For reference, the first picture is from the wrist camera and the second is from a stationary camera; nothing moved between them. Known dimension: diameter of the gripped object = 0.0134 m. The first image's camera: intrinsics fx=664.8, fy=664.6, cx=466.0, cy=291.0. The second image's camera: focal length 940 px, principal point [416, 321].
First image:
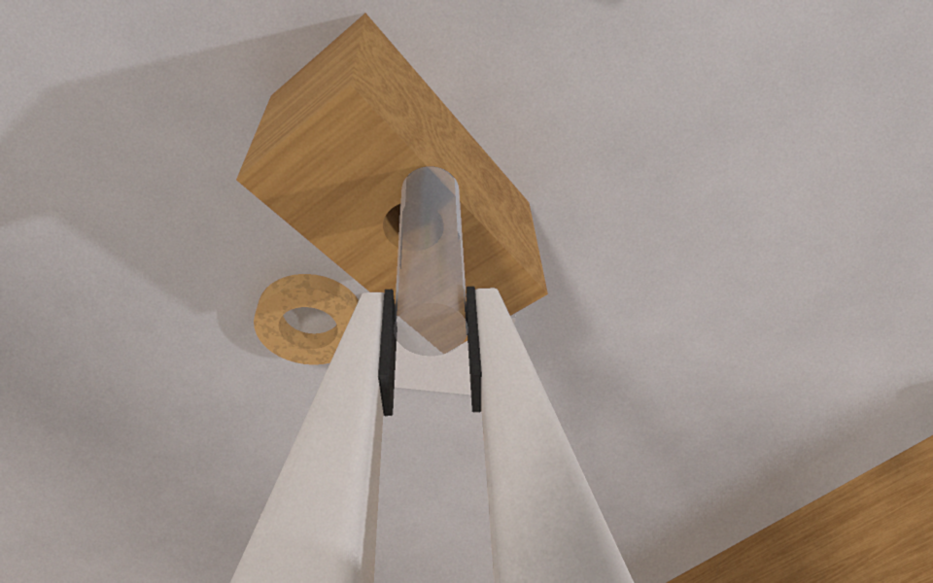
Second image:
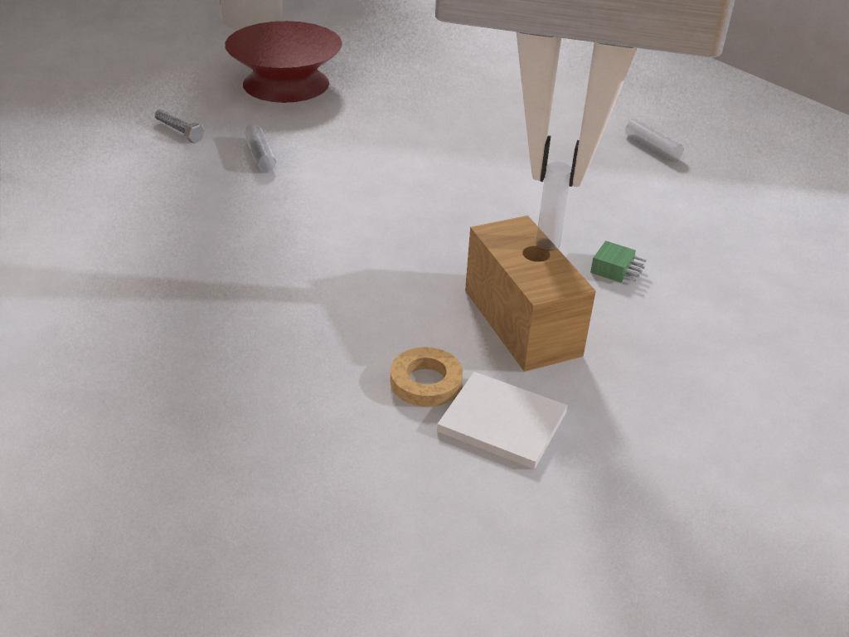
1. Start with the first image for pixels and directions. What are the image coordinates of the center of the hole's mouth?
[413, 226]
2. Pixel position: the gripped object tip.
[430, 189]
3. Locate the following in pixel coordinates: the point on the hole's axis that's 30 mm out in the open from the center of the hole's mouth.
[410, 309]
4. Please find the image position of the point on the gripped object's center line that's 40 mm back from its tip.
[430, 303]
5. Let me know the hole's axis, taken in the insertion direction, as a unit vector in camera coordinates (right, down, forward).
[-0.04, -0.65, 0.75]
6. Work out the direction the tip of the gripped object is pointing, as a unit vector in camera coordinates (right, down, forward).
[-0.04, -0.65, 0.75]
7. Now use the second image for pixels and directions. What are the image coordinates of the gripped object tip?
[547, 244]
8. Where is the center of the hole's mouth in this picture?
[536, 253]
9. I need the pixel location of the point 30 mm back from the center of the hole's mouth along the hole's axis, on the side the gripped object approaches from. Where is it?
[542, 206]
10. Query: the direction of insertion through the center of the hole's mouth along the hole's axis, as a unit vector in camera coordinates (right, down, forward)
[-0.03, 0.78, 0.63]
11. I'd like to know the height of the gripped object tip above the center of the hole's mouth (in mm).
0.1 mm
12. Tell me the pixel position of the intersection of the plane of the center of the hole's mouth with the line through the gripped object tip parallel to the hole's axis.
[547, 244]
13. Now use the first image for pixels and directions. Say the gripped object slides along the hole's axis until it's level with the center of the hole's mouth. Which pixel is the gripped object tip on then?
[430, 189]
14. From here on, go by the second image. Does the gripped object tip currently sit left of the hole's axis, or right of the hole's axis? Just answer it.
right
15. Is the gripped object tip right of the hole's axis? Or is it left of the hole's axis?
right
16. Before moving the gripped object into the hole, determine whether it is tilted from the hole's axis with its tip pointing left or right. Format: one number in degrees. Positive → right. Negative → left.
0
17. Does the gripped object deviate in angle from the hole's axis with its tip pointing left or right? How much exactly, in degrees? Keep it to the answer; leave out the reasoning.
0°
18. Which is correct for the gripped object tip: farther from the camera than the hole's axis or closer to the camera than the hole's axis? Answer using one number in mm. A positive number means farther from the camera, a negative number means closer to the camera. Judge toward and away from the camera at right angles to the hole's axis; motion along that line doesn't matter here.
10.3
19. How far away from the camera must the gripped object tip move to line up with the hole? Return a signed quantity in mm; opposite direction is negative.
-10.3
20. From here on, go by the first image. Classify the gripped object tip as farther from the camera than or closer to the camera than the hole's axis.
closer
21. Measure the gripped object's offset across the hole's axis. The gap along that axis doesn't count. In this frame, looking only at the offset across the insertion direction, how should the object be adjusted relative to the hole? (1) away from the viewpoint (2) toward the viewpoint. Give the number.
1
